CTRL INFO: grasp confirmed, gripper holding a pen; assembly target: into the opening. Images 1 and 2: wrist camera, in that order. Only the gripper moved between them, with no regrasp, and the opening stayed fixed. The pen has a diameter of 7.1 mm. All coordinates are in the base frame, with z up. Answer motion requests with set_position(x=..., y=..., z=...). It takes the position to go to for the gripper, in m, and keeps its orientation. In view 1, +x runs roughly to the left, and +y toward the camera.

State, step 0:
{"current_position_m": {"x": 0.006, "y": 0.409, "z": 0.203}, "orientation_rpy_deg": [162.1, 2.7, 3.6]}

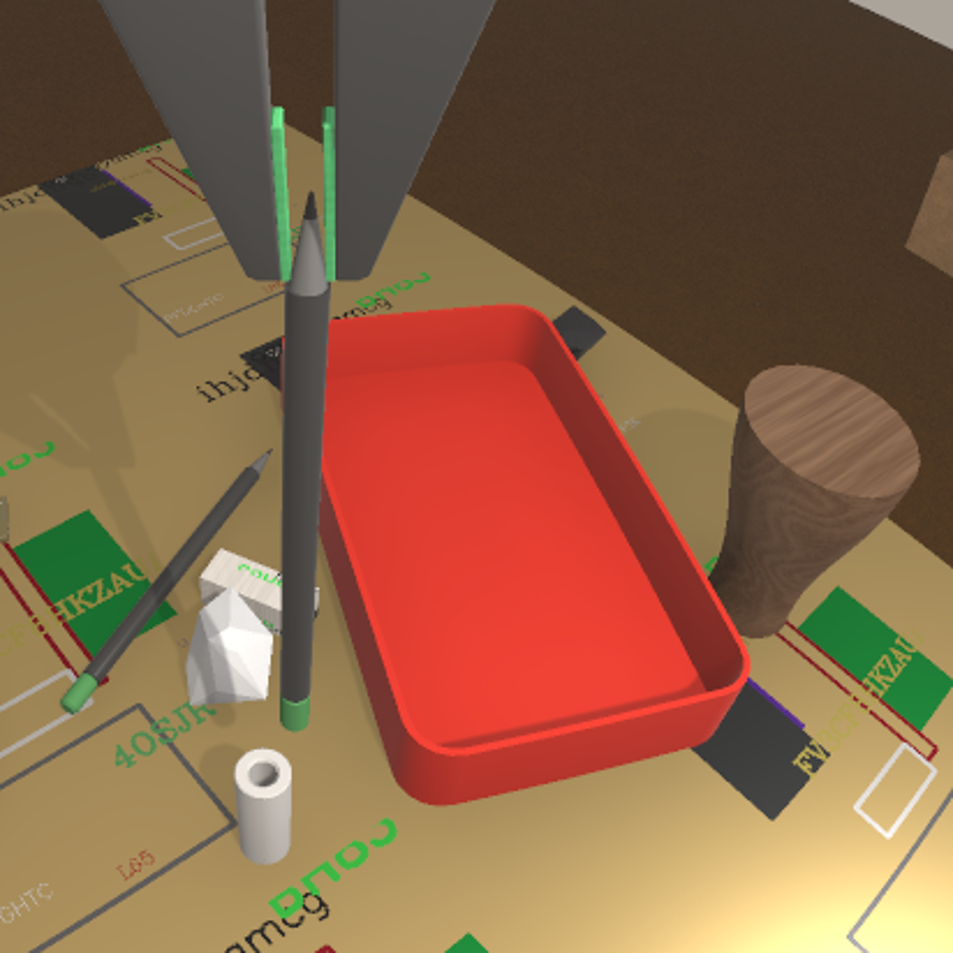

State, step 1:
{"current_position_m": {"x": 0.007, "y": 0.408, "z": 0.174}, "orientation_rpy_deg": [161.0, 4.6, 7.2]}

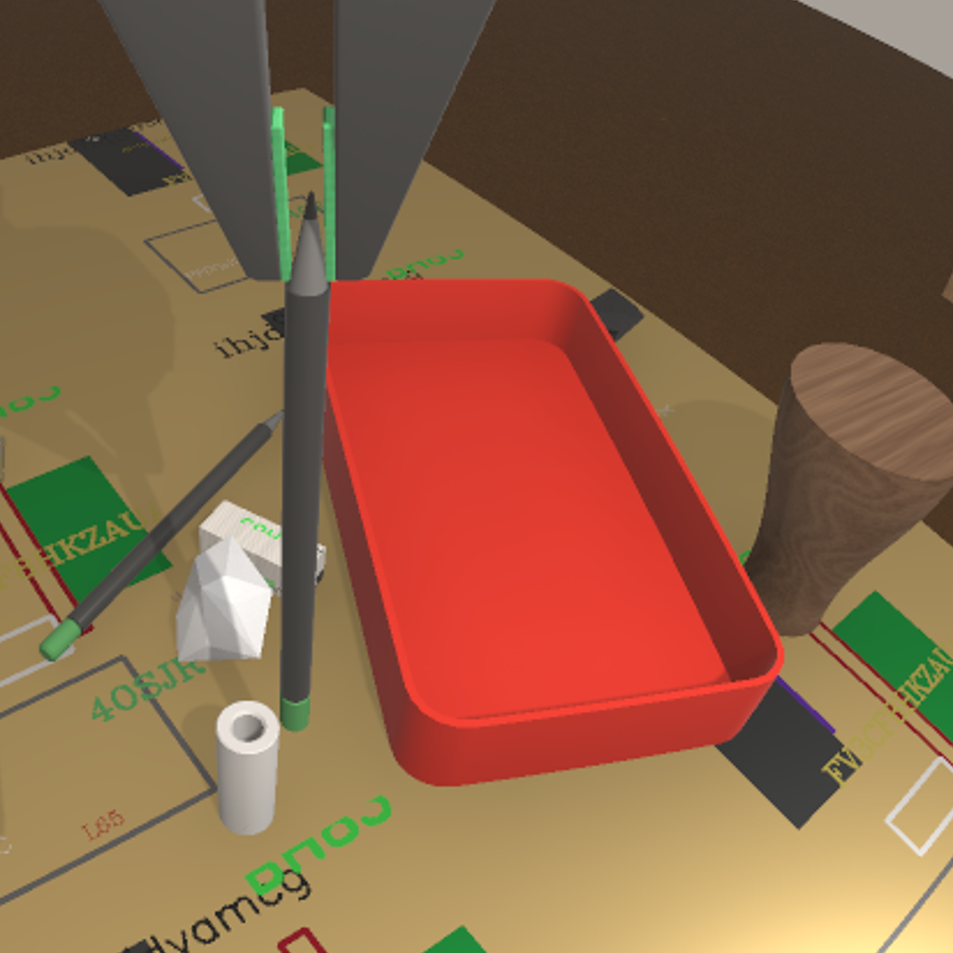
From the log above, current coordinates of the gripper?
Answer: {"x": 0.007, "y": 0.408, "z": 0.174}
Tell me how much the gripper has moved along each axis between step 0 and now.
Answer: {"x": 0.001, "y": -0.001, "z": -0.029}
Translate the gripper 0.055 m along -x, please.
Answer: set_position(x=-0.048, y=0.408, z=0.174)
